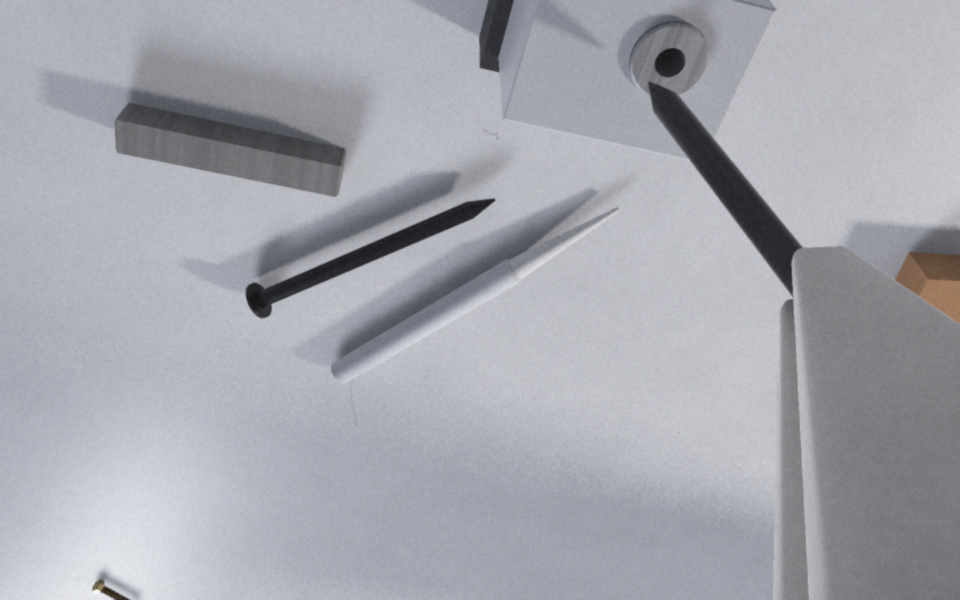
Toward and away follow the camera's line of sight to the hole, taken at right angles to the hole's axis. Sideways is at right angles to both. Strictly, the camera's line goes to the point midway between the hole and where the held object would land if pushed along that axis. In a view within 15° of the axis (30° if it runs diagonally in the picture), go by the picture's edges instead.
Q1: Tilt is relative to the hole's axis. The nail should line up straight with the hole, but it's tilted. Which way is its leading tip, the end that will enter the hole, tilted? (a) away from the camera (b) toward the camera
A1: b
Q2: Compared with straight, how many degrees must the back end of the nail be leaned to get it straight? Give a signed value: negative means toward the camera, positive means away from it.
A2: -10°
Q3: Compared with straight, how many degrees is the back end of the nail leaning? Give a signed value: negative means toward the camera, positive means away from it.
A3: +10°
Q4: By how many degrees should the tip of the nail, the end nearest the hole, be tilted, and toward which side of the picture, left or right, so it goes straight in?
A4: 9° to the right
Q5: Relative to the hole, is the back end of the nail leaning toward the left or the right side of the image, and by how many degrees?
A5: Toward the right side, 9 degrees
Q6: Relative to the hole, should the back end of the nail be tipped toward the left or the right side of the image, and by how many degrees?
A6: Toward the left side, 9 degrees
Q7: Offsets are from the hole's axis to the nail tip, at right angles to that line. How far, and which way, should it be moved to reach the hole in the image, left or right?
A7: 4.3 mm right
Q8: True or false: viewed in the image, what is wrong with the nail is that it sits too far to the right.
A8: False
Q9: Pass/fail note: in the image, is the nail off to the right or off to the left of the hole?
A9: Off to the left
